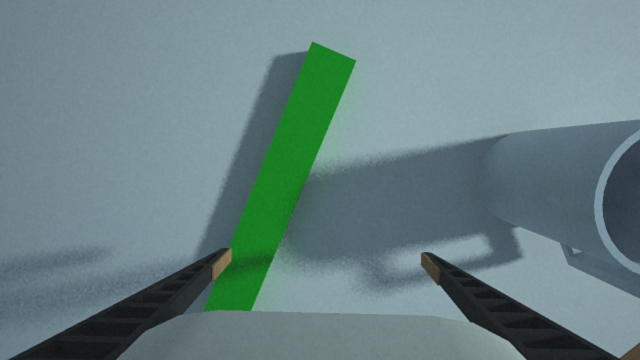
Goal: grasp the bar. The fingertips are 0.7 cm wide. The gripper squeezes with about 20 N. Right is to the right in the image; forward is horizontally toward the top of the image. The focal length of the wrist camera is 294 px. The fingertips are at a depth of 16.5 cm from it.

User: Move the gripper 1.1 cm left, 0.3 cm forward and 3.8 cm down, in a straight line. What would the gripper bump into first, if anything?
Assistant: Nothing
